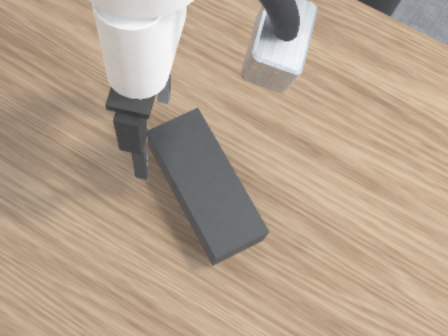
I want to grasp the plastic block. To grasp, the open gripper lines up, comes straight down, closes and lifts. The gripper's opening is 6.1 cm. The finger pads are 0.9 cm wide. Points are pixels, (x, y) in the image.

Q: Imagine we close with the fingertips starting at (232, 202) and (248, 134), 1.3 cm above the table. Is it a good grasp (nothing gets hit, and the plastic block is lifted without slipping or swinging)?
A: No
